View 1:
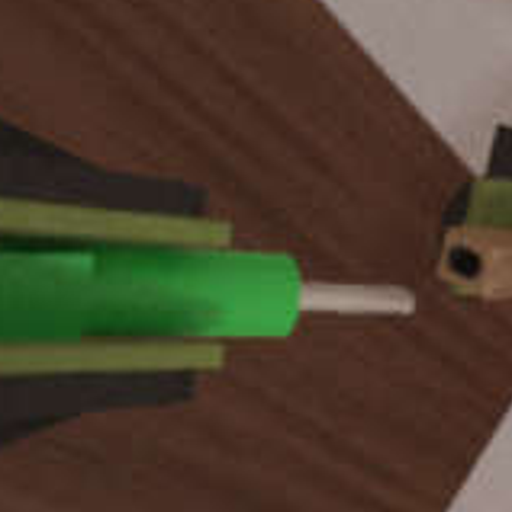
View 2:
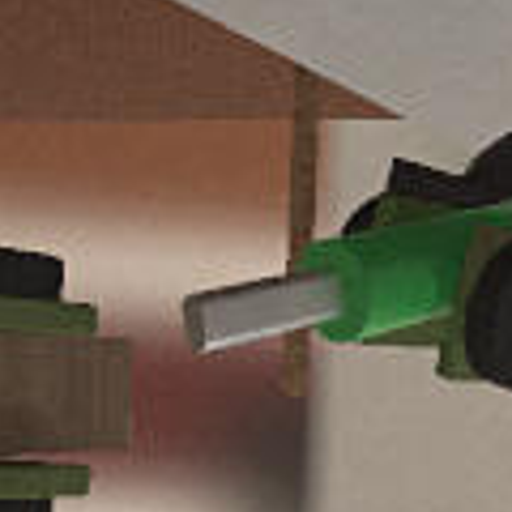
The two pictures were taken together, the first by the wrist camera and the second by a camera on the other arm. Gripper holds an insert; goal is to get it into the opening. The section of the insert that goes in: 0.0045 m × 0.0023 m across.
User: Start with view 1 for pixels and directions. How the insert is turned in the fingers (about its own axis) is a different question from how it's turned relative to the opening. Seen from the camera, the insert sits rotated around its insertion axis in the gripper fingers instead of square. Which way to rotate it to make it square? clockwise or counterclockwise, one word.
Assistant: counterclockwise
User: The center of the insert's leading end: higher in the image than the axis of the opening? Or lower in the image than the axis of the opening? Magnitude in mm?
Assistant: 4 mm lower
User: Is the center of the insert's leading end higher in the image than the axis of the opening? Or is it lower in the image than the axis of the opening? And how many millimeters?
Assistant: 4 mm lower
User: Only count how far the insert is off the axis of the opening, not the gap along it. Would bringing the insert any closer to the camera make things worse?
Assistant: No
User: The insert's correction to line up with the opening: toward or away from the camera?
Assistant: Toward
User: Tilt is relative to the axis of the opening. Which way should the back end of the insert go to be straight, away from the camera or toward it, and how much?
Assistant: Toward the camera, 13 degrees.
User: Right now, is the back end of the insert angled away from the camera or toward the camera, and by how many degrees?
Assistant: Away from the camera, 13 degrees
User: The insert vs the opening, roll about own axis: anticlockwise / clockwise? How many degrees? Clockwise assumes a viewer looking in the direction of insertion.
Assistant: 4 deg anticlockwise
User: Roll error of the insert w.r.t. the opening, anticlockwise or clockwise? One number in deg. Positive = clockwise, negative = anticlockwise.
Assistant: -4
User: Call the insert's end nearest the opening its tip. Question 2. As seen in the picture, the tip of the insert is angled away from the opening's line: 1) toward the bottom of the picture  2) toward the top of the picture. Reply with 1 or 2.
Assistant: 1
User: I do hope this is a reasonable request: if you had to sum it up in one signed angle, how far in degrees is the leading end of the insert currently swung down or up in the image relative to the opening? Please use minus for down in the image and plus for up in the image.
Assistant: -3°
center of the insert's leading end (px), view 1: (405, 300)
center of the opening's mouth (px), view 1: (464, 262)
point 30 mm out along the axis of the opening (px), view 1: (200, 259)
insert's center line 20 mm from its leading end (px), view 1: (214, 293)
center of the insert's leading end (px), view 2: (194, 324)
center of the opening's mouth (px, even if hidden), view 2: (110, 392)
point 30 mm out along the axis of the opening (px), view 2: (398, 388)
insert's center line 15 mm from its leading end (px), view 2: (345, 288)
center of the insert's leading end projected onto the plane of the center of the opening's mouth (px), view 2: (165, 323)
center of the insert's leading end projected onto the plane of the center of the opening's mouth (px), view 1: (421, 299)
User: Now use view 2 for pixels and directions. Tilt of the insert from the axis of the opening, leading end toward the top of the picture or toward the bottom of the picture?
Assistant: down
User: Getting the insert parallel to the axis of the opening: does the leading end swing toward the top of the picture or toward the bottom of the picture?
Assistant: up
